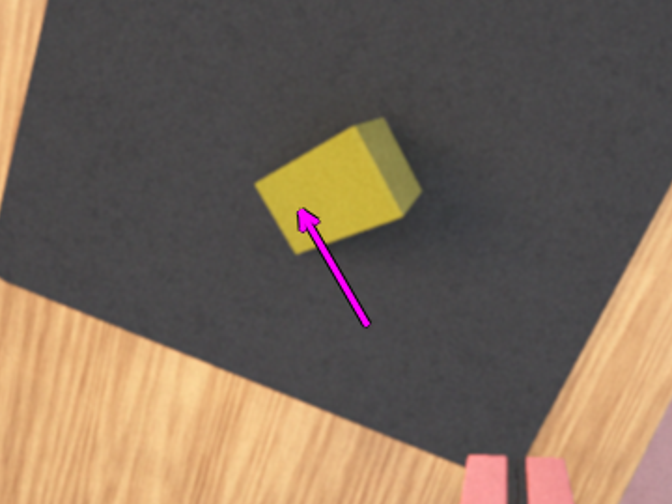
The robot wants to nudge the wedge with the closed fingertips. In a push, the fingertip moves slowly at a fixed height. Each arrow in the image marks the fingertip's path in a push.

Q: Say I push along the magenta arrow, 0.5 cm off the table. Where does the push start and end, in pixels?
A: From (366, 324) to (301, 212)

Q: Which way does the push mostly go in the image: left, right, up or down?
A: up

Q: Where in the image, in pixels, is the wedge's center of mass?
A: (347, 184)

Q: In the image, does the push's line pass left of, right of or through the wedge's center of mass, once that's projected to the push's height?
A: Left of it

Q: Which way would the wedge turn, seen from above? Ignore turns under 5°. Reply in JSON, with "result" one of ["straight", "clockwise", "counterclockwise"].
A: {"result": "clockwise"}
